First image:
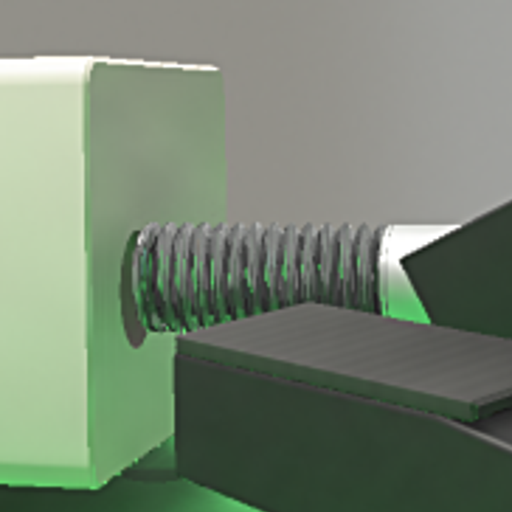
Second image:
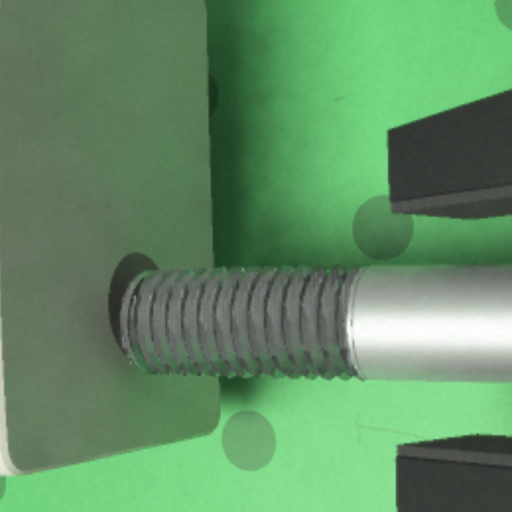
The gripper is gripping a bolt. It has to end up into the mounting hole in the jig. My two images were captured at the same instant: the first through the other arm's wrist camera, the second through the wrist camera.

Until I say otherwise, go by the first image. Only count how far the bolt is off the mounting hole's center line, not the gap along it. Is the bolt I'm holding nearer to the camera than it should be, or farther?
It's nearer than it should be.
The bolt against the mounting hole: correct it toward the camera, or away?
away
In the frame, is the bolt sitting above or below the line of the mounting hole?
Above
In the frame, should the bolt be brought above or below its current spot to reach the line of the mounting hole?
Below
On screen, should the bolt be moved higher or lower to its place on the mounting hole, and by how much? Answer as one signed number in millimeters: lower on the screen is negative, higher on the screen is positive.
-1.7 mm
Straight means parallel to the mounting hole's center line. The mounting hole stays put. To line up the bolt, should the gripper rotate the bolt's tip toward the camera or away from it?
Rotate the tip 3° toward the camera.
